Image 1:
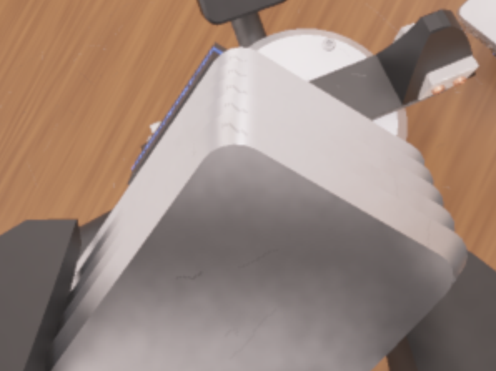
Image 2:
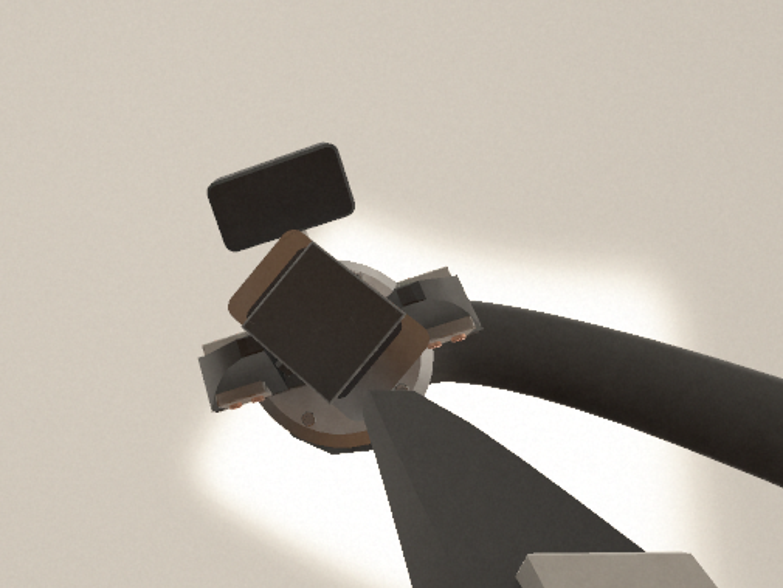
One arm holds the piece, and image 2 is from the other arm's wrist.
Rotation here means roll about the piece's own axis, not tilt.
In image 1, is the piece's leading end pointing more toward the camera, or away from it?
away
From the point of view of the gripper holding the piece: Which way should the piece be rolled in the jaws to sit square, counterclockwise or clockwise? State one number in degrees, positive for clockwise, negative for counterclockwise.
-31.6
